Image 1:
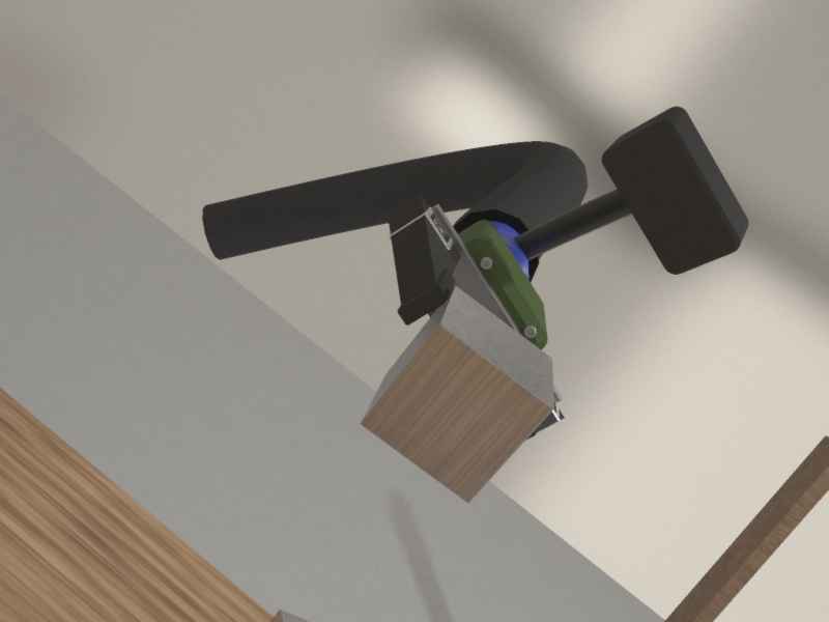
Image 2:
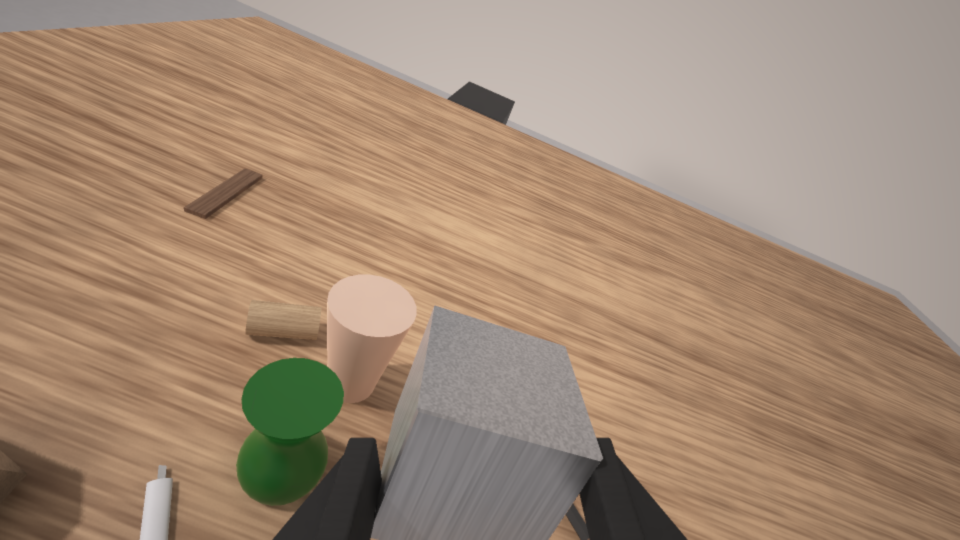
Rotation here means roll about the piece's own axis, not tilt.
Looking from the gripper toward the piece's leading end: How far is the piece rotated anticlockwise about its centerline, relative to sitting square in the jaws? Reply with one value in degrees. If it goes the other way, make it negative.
-20
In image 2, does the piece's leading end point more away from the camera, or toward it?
Away
